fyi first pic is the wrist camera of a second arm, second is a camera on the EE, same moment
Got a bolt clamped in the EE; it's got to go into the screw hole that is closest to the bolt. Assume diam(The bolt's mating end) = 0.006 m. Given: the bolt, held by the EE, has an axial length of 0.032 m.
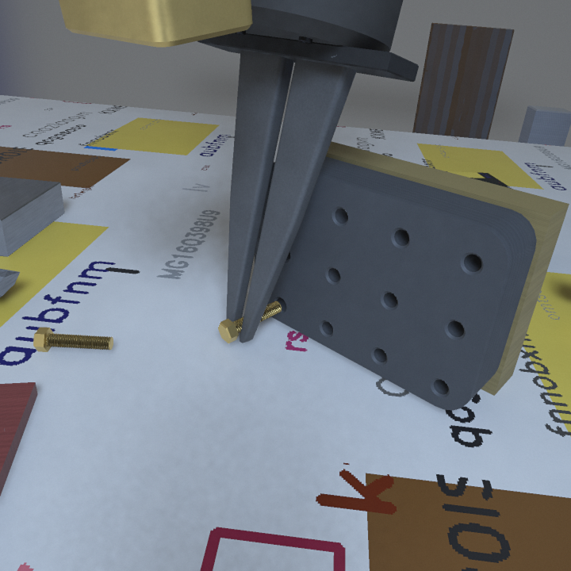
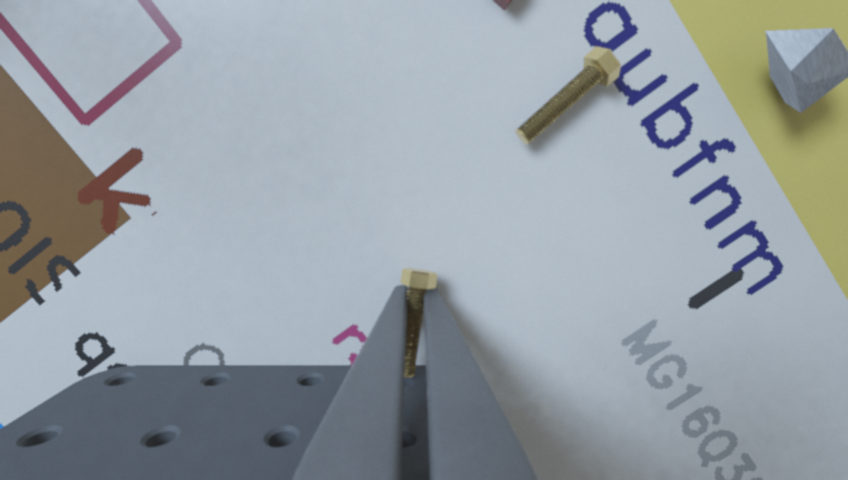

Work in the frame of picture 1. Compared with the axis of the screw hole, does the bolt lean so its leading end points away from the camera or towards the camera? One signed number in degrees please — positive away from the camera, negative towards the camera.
-11
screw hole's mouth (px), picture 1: (280, 305)
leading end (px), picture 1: (278, 306)
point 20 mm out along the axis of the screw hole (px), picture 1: (251, 319)
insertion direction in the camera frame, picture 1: [0.66, -0.31, 0.68]
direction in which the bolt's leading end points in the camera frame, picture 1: [0.77, -0.36, 0.53]
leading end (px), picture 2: (405, 374)
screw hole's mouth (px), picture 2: (405, 379)
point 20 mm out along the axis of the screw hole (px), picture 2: (405, 316)
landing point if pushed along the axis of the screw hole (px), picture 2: (405, 379)
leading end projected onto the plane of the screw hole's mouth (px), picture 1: (280, 305)
